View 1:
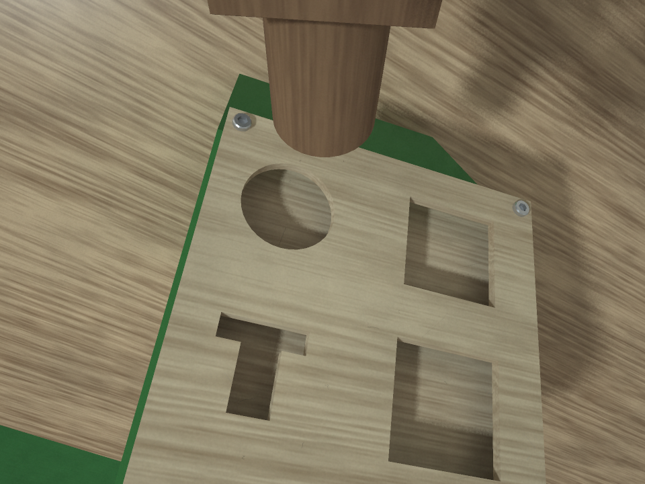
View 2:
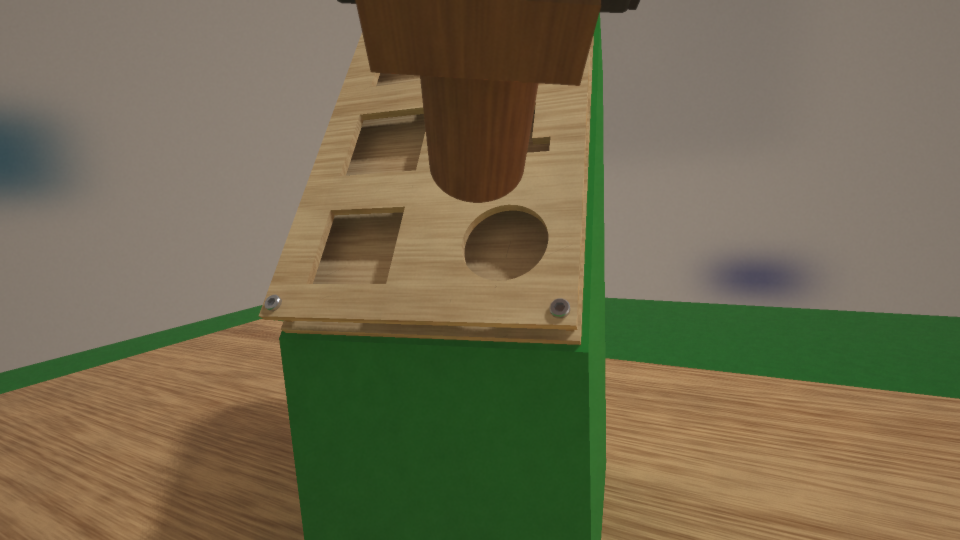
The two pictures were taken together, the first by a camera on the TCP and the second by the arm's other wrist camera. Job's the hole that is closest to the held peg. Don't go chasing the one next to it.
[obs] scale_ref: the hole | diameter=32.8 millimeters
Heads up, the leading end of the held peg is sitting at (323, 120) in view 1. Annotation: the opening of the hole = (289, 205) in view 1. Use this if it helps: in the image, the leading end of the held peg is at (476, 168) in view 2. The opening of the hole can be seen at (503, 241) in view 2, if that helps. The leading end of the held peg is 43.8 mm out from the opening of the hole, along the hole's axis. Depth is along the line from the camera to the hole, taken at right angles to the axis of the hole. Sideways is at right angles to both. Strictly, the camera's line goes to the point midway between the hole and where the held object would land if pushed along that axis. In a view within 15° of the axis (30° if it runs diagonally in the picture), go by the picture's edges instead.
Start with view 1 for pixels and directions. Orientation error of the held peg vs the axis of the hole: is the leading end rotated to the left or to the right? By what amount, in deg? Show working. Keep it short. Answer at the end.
Leading end at (323, 120)
30 mm back along its center line: (326, 28)
If it were straight, that would be at (365, 37)
The difference has a component of 38.6 px to the left
At about 4.68 px/mm, that's 38.6 / 4.68 = 8.2 mm
Its back end leans asin(8.2 / 30) = 16° that way, so its leading end points to the right
=> right, 16°

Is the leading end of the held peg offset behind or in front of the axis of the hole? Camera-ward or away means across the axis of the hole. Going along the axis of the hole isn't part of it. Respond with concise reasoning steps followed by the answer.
View 1: leading end at (323, 120), hole at (289, 205)
View 2: leading end at (476, 168), hole at (503, 241)
Let g be the gap along the axis, d the offset away from view 1's camera, and s the offset to the right in view 1
s ≈ -2.4 mm
In view 1 it looks 24.3 mm out along the axis: 0.52 g + 0.85 d + 0.01 s = 24.3
In view 2 it looks 22.3 mm out along the axis: 0.56 g - 0.64 d + 0.52 s = 22.3
Solving: g = 44.0 mm, d = 1.7 mm
=> behind
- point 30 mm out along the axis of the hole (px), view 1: (314, 157)
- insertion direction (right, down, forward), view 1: [-0.30, 0.40, 0.87]
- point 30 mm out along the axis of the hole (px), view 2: (483, 191)
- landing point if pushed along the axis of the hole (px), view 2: (508, 246)
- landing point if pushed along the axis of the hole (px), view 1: (284, 197)
